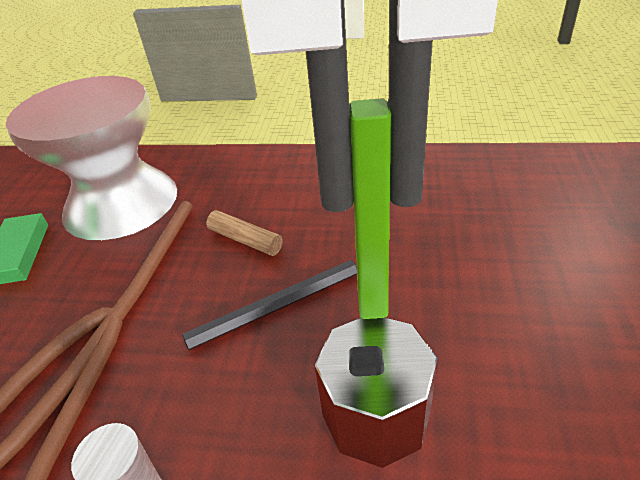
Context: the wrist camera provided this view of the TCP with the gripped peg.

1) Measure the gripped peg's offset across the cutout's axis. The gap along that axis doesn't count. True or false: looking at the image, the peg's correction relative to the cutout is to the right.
False
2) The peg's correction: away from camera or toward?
Toward the camera.
